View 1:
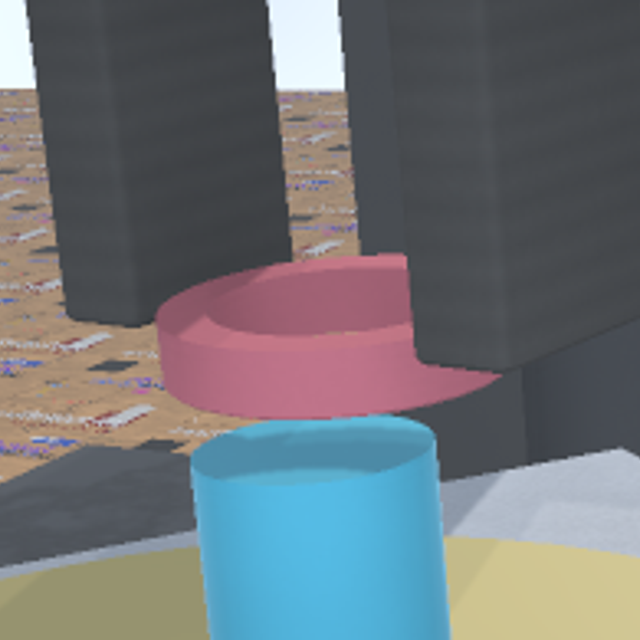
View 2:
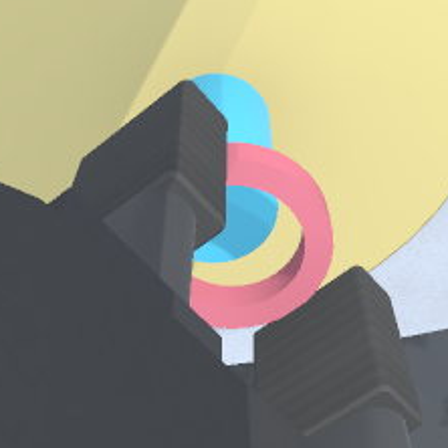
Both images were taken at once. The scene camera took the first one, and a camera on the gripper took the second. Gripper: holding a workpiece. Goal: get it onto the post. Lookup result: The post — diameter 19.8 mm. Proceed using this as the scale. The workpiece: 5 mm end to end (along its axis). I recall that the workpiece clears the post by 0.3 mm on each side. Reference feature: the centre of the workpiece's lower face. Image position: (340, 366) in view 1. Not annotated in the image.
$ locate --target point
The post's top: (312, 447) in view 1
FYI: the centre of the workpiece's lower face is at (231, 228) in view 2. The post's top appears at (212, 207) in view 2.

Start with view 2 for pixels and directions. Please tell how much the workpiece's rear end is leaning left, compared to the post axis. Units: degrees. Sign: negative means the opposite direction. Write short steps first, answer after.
Leading end at (231, 228)
10 mm back along its center line: (231, 266)
If it were straight, that would be at (231, 264)
The difference has a component of 0.1 px right
At about 7.43 px/mm, that's 0.1 / 7.43 = 0.0 mm
Its rear end leans asin(0.0 / 10) = 0° that way
Final answer: 0
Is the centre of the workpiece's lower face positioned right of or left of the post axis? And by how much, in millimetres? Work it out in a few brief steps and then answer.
Leading end at (231, 228), post at (212, 207)
Gap along the axis ≈ 6.4 mm
Pushed straight on, it lands at (232, 208)
Its miss has a component of 19.2 px right
Scale that way ≈ 6.62 px/mm
Offset = 19.2 / 6.62 = 2.9 mm
Final answer: 2.9 mm right
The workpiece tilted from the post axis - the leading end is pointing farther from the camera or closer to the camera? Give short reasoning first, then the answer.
Leading end at (231, 228)
10 mm back along its center line: (231, 266)
If it were straight, that would be at (231, 264)
The difference has a component of 1.9 px farther from the camera
At about 6.22 px/mm, that's 1.9 / 6.22 = 0.3 mm
Its rear end leans asin(0.3 / 10) = 2° that way, so its leading end points closer to the camera
Final answer: closer
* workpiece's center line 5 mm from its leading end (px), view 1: (335, 305)
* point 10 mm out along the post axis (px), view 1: (300, 326)
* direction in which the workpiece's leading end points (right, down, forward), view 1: [0.08, 0.93, 0.35]
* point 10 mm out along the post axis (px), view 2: (211, 240)
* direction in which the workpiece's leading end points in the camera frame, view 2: [0.01, -0.28, 0.96]
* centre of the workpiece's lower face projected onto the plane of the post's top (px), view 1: (347, 443)
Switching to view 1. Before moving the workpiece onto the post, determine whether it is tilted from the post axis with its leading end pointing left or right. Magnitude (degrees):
0 deg
